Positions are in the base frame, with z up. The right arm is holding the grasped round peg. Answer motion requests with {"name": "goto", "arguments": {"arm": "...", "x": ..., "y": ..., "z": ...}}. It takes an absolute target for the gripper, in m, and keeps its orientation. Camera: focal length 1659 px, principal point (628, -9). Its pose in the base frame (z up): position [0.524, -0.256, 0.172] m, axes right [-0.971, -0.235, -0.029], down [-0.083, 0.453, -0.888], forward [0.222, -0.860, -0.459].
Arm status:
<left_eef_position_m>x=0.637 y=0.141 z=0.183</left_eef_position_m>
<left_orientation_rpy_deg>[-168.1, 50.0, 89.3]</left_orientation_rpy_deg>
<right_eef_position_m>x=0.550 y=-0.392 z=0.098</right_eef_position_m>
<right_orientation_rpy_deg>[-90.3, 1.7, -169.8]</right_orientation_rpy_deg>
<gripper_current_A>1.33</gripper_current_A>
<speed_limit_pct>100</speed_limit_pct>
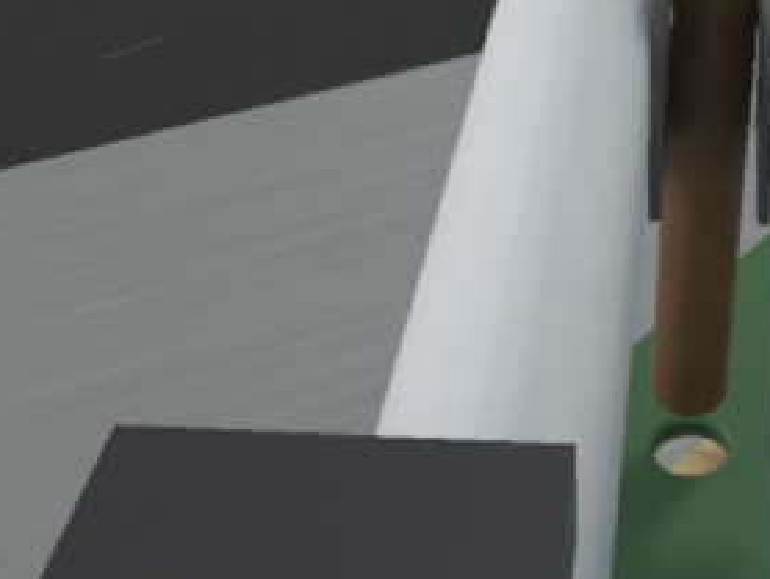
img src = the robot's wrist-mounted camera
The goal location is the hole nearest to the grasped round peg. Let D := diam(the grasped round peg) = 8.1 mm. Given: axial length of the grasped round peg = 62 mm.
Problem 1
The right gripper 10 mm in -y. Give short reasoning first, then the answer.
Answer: Now at x=0.550 y=-0.392 z=0.098
Move by x=0.000 y=-0.010 z=0.000
x: 0.550 + 0.000 = 0.550
y: -0.392 - 0.010 = -0.402
z: 0.098 + 0.000 = 0.098
=> {"name": "goto", "arguments": {"arm": "right", "x": 0.550, "y": -0.402, "z": 0.098}}
